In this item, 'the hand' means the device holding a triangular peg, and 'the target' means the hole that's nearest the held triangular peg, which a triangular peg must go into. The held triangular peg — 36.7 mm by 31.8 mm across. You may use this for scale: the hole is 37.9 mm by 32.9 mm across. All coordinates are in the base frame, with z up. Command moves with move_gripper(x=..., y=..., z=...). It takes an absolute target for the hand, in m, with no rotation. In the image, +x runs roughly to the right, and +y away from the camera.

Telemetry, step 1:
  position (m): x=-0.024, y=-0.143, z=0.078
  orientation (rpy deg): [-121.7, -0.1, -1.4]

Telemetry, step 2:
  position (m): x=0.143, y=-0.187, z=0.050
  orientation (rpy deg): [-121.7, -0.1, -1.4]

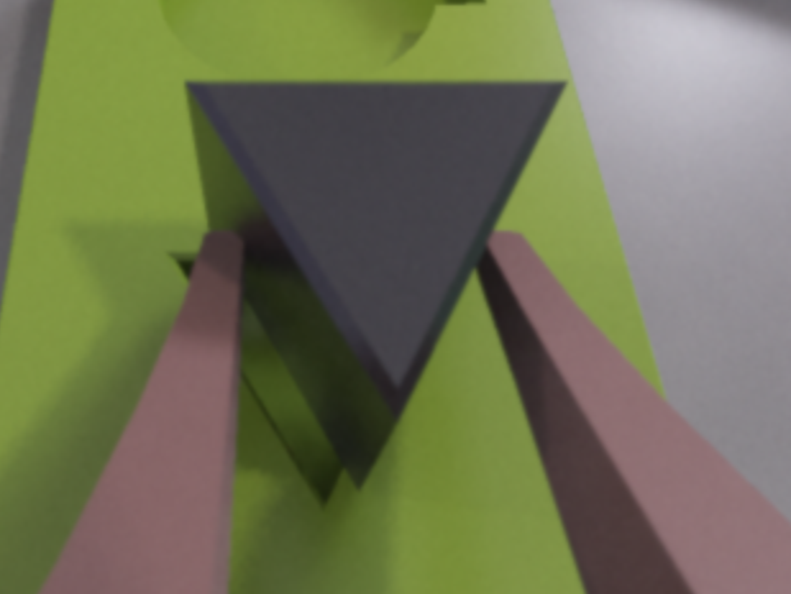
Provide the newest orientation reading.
[-121.7, -0.1, -1.4]
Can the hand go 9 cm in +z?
move_gripper(x=0.143, y=-0.187, z=0.140)
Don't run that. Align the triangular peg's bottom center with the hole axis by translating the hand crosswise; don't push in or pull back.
move_gripper(x=0.139, y=-0.187, z=0.050)
